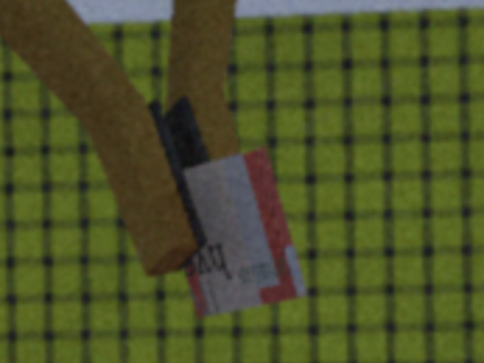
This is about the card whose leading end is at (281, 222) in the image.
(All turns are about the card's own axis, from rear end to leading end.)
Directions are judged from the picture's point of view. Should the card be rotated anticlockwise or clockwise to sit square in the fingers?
clockwise
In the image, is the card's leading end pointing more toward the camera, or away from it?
toward
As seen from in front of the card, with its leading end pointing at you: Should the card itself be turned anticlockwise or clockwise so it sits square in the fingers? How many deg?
8 degrees clockwise
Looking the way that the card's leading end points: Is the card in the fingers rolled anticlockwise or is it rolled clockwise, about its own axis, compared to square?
clockwise
